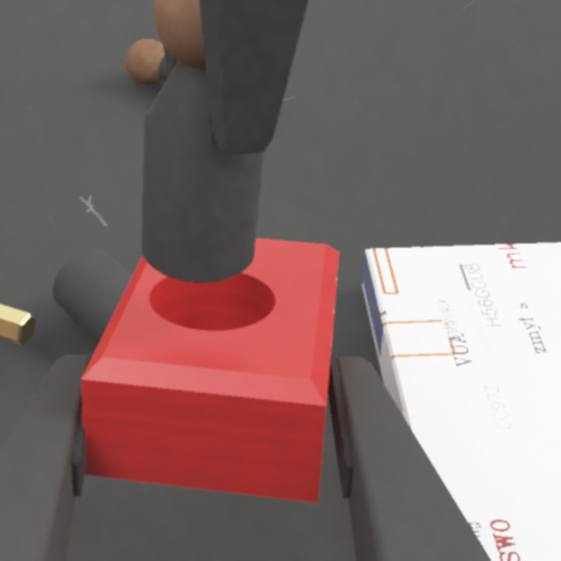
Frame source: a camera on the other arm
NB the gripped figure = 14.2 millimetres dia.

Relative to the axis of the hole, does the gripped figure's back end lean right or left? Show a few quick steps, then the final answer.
Leading end at [198, 252]
20 mm back along its center line: [206, 108]
If it were straight, that would be at [201, 100]
The difference has a component of 5.0 px right
At about 8.54 px/mm, that's 5.0 / 8.54 = 0.6 mm
Its back end leans asin(0.6 / 20) = 2° that way, so its leading end points left
Answer: right

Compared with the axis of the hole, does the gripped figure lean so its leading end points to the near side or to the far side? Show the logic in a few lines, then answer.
Leading end at [198, 252]
20 mm back along its center line: [206, 108]
If it were straight, that would be at [201, 100]
The difference has a component of 6.0 px to the near side
At about 2.66 px/mm, that's 6.0 / 2.66 = 2.3 mm
Its back end leans asin(2.3 / 20) = 7° that way, so its leading end points to the far side
Answer: far side

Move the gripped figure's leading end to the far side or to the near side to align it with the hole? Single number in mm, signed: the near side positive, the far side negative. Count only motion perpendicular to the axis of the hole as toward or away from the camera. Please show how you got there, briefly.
Leading end at [198, 252], hole at [212, 297]
Gap along the axis ≈ 9.7 mm
Pushed straight in, it lands at [196, 320]
Its miss has a component of 22.9 px to the near side
Scale that way ≈ 3.82 px/mm
Offset = 22.9 / 3.82 = 6.0 mm
Answer: -6.0
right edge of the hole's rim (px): [275, 299]
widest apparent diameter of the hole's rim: 126 px
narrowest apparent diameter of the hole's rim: 62 px
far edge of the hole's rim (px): [212, 268]
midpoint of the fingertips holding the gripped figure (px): [215, 119]
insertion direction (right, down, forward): [-0.03, 0.93, 0.36]
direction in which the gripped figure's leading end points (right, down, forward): [-0.06, 0.88, 0.46]
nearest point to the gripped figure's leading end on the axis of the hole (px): [214, 232]
